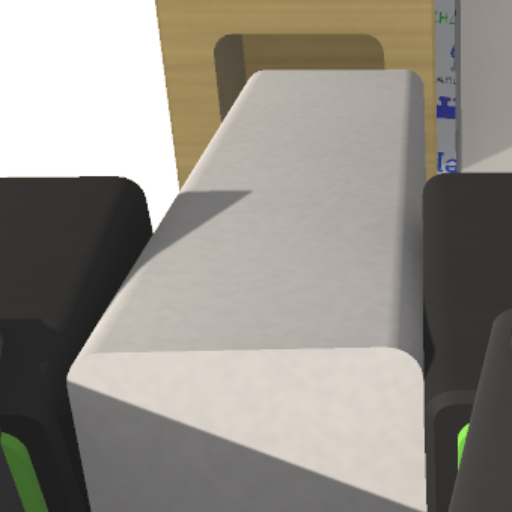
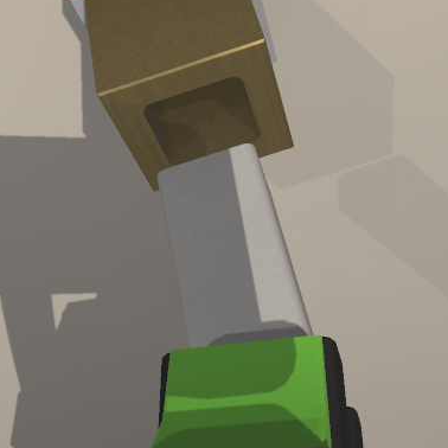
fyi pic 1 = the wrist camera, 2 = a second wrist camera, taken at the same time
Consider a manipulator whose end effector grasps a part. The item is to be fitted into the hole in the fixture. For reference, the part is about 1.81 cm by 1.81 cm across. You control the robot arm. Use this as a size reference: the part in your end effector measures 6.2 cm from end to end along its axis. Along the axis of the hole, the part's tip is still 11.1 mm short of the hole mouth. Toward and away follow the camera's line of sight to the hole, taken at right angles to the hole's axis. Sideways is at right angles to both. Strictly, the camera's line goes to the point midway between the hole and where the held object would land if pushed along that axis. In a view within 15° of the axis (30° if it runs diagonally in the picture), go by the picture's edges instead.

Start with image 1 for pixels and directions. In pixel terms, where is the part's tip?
[340, 155]
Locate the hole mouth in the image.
[303, 117]
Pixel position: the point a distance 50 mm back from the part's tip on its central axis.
[285, 386]
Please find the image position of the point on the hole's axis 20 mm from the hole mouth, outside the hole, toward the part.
[283, 172]
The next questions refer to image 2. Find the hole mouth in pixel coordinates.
[204, 124]
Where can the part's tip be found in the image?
[216, 186]
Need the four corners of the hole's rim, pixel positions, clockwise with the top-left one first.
[139, 107], [240, 73], [262, 139], [172, 168]
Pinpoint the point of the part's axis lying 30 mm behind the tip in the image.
[252, 331]
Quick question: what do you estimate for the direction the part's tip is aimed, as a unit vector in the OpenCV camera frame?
[-0.21, -0.78, 0.59]
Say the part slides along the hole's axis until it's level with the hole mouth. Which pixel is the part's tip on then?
[205, 141]
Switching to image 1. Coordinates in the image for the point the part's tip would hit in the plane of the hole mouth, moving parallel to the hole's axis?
[346, 126]
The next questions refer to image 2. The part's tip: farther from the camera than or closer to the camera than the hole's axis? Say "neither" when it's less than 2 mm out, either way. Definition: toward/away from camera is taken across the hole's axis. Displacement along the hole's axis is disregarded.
farther
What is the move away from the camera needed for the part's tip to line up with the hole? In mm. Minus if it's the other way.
-4.9
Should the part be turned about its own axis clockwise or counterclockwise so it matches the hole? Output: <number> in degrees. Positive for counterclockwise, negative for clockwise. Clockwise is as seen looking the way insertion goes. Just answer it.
0
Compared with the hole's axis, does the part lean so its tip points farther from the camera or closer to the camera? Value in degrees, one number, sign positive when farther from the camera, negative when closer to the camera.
0
